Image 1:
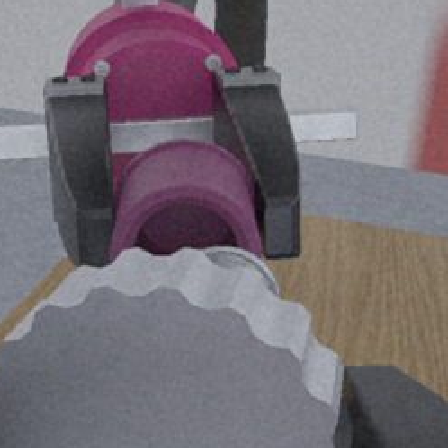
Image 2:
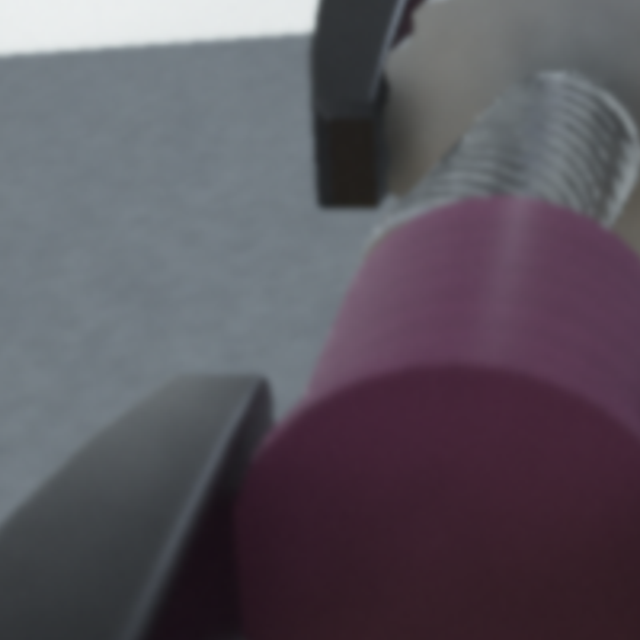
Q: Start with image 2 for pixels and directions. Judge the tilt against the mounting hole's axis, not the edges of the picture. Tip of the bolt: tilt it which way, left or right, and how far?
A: 12° to the right
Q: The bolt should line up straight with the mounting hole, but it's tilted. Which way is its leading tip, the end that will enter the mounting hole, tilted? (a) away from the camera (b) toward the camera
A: a
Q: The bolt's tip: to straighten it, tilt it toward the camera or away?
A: Toward, by 4°.
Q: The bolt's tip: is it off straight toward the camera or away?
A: Away, by 4°.
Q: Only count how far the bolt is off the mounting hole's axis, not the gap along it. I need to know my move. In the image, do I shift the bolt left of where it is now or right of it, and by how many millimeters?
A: Right of it, 6.5 mm
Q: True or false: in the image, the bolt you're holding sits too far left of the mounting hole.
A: True
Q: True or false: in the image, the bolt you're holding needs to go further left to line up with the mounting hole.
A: False
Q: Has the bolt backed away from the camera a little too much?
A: Yes
